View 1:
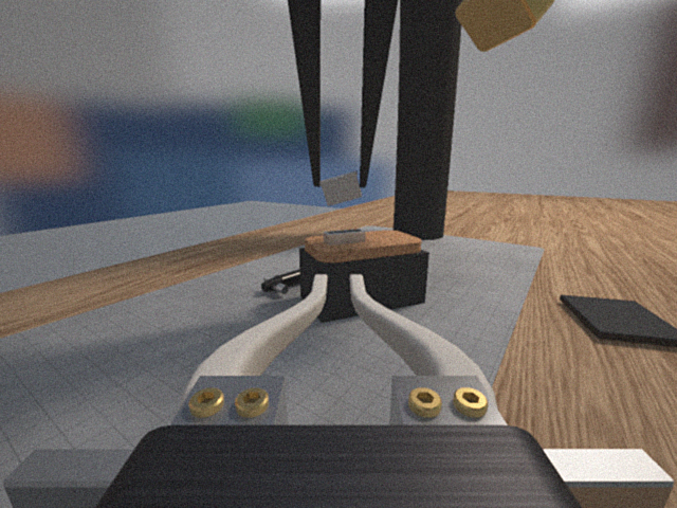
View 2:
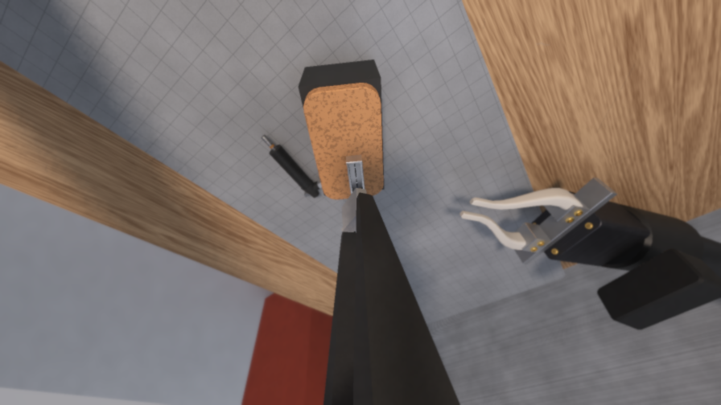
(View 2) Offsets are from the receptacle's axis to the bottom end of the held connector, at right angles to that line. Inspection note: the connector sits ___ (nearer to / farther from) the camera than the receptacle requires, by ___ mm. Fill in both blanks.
Nearer to, 1.2 mm
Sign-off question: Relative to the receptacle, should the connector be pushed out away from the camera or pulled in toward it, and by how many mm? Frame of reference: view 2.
Out away from the camera, 1.2 mm
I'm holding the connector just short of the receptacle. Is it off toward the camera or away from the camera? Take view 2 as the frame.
It's off toward the camera.
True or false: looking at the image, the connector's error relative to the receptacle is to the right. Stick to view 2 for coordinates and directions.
False
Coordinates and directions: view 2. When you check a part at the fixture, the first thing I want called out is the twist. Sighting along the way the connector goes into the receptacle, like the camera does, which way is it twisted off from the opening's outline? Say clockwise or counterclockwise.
clockwise
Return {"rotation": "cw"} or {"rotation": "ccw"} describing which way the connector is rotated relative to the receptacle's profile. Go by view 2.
{"rotation": "cw"}
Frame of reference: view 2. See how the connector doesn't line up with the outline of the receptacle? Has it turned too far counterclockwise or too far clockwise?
clockwise
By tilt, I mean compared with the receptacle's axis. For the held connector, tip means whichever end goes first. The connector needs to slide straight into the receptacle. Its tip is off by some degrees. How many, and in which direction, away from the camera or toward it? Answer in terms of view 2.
18 degrees, toward the camera.
